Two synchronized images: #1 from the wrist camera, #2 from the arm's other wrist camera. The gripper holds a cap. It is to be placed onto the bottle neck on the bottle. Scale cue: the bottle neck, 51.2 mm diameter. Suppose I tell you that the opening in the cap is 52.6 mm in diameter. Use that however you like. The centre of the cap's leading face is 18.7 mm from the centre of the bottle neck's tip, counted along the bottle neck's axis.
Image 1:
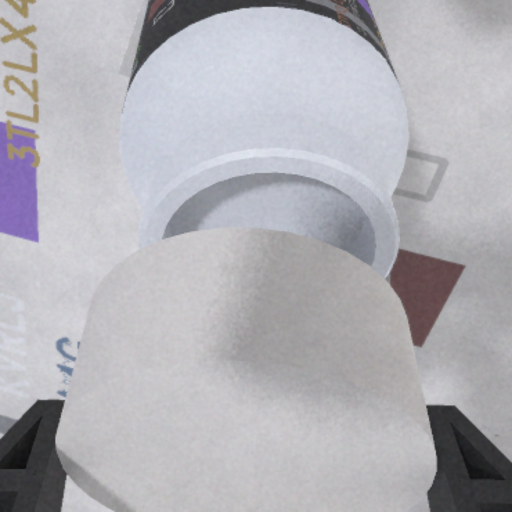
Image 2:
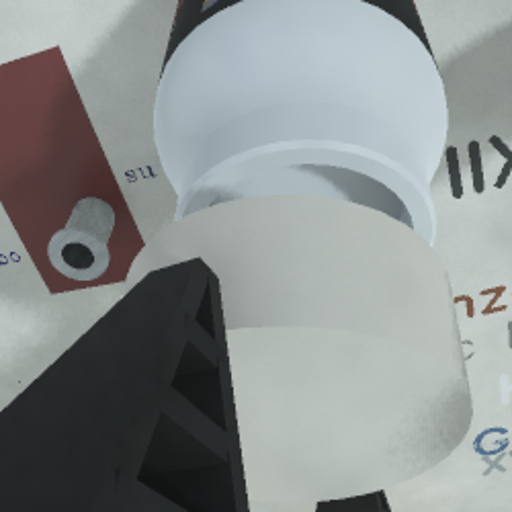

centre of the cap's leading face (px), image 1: (244, 339)
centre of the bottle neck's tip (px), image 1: (267, 254)
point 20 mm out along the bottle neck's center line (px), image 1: (271, 339)
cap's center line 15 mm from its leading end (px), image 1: (242, 417)
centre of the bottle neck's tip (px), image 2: (305, 245)
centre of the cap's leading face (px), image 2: (287, 313)
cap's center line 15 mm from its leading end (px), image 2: (286, 388)
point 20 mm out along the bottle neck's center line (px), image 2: (308, 331)
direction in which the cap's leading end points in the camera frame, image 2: [0.06, -0.62, 0.78]
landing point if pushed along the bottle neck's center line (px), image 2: (287, 233)
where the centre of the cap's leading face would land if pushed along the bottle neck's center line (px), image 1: (243, 261)

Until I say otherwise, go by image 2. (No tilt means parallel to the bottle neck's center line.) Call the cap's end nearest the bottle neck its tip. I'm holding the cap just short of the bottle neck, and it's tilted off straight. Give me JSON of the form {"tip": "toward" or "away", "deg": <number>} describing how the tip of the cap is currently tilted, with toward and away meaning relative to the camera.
{"tip": "away", "deg": 2}

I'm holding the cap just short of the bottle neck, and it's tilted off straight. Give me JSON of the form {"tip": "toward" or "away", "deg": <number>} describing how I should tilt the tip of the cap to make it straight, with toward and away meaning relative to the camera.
{"tip": "toward", "deg": 2}

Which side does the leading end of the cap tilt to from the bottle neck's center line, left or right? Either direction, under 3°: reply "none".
none

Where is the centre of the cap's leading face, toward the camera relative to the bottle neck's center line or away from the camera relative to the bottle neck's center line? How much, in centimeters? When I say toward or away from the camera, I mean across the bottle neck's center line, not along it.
0.4 cm toward

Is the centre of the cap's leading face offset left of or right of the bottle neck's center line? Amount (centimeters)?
0.4 cm left

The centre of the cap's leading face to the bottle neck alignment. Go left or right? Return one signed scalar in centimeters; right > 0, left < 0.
0.4
